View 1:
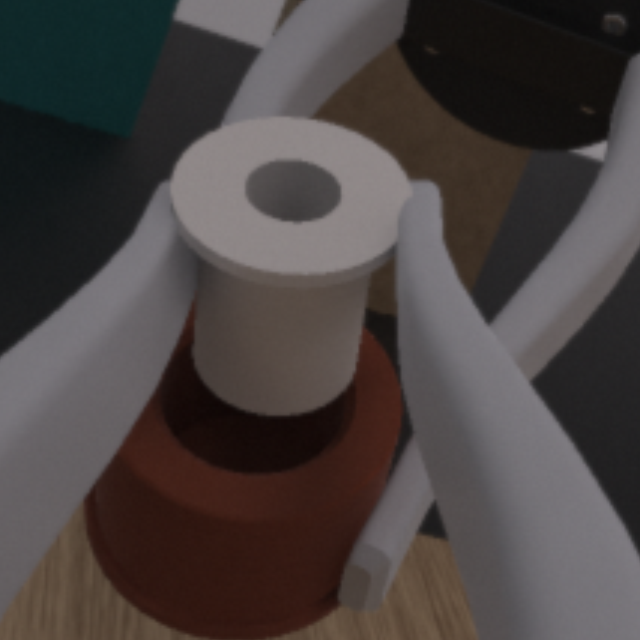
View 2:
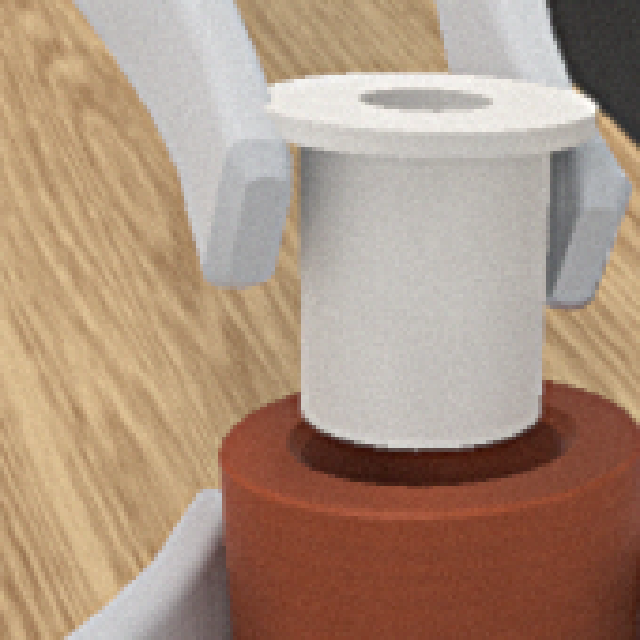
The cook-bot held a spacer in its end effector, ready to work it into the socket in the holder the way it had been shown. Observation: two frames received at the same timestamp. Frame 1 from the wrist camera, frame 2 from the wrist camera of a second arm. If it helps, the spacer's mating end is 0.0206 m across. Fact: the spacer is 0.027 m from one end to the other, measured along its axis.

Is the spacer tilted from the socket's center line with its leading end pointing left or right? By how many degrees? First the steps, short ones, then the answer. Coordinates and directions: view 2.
Leading end at (421,405)
20 mm back along its center line: (425,178)
If it were straight, that would be at (413,177)
The difference has a component of 11.4 px right
At about 12.1 px/mm, that's 11.4 / 12.1 = 0.9 mm
Its tail end leans asin(0.9 / 20) = 3° that way, so its leading end points left
So: 3 degrees left
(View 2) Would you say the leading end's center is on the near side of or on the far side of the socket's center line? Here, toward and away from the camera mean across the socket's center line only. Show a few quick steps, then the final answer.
View 2: leading end at (421,405), socket at (433,433)
View 1: leading end at (275,351), socket at (254,389)
Let g be the gap along the axis, d the offset away from view 2's camera, and s the offset to the right in view 2
s ≈ -1.0 mm
In view 2 it looks 2.5 mm out along the axis: 0.94 g + 0.34 d = 2.5
In view 1 it looks 5.0 mm out along the axis: 0.64 g - 0.74 d + 0.2 s = 5.0
Solving: g = 4.0 mm, d = -3.6 mm
So: near side
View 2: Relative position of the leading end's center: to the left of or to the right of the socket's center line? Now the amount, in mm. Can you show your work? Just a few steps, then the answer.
Leading end at (421,405), socket at (433,433)
Gap along the axis ≈ 3.9 mm
Pushed straight in, it lands at (423,447)
Its miss has a component of 10.8 px left
Scale that way ≈ 11.37 px/mm
Offset = 10.8 / 11.37 = 0.9 mm
So: 0.9 mm left
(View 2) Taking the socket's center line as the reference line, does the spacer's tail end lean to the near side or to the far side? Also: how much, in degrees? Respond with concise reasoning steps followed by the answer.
Leading end at (421,405)
20 mm back along its center line: (425,178)
If it were straight, that would be at (413,177)
The difference has a component of 1.1 px to the near side
At about 2.29 px/mm, that's 1.1 / 2.29 = 0.5 mm
Its tail end leans asin(0.5 / 20) = 1° that way, so its leading end points to the far side
So: 1 degree to the near side
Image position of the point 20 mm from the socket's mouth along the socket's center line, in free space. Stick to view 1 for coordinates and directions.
(272,278)
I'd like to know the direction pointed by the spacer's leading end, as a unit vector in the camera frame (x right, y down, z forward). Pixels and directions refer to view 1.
[-0.13, 0.81, 0.57]
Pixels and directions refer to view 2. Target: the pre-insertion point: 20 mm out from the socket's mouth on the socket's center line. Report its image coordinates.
(426,214)
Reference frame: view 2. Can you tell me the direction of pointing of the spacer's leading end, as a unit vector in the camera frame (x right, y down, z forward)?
[-0.04, 0.95, 0.31]
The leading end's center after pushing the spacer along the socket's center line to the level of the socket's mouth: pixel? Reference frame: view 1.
(272,372)
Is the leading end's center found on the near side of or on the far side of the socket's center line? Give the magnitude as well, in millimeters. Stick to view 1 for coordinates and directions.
3.2 mm to the far side
